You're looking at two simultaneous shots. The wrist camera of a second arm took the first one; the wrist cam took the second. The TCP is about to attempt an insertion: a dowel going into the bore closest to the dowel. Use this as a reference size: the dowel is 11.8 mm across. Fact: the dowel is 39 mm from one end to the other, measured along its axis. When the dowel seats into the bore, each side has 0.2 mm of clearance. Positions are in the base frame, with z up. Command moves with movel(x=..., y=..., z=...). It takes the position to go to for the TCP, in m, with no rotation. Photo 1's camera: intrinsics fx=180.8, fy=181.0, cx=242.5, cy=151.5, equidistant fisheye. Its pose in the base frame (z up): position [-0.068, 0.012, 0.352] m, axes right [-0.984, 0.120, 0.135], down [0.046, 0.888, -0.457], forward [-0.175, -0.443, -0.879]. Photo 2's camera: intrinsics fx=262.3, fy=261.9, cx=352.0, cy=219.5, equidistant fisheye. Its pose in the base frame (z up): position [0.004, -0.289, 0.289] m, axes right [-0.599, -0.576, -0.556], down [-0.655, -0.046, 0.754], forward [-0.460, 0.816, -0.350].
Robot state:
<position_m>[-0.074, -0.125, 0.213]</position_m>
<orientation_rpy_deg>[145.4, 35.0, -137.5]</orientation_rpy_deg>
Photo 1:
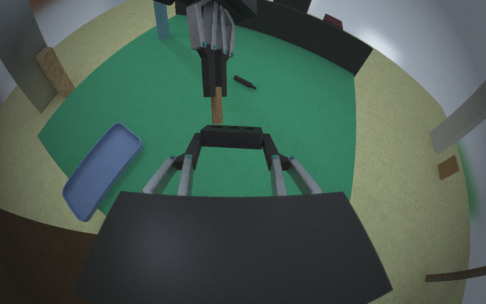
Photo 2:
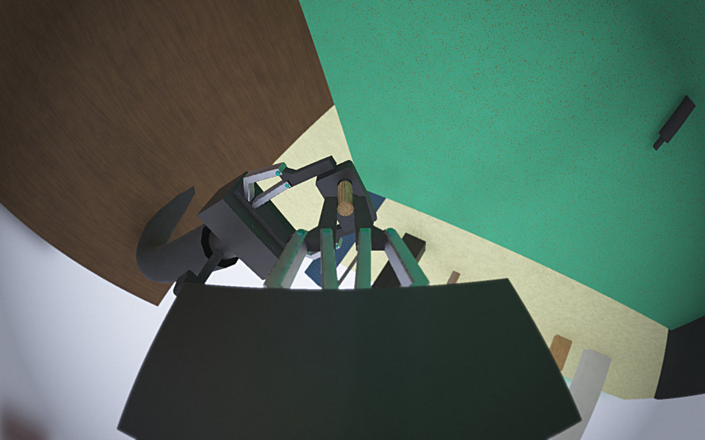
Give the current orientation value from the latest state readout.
[145.4, 35.0, -137.5]
